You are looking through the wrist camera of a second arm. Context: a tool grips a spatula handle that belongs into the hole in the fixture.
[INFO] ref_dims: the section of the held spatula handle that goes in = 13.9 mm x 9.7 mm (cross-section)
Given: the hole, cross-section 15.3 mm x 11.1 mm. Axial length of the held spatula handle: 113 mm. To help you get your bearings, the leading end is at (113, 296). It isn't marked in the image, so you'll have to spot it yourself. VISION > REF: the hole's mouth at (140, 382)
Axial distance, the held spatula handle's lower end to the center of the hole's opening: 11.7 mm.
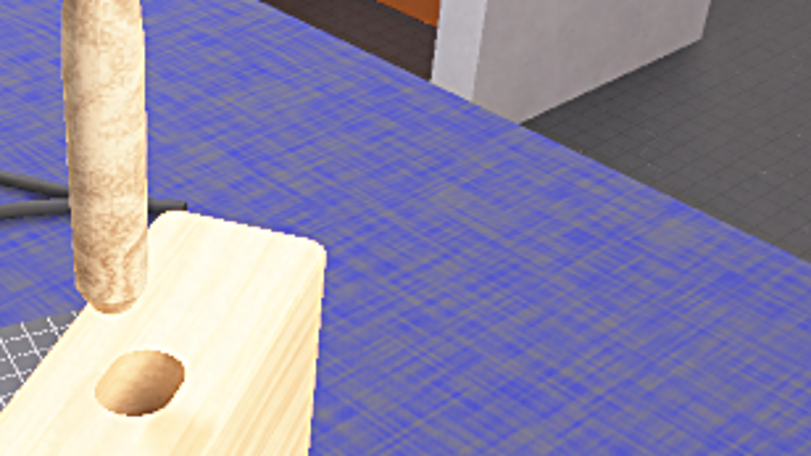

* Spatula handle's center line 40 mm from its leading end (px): (101, 22)
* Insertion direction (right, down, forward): [-0.02, 0.78, 0.63]
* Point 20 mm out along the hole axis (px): (139, 261)
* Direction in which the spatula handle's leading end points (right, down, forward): [-0.01, 0.76, 0.65]
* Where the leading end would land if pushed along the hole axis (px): (114, 364)
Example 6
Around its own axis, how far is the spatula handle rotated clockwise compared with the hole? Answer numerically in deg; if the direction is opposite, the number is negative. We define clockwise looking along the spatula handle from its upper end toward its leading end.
-22
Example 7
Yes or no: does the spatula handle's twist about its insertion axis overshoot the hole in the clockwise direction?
No
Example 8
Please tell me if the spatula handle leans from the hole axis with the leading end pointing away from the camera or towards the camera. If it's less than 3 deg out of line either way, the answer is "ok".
ok
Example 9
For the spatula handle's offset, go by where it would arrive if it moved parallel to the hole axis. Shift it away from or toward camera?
Toward
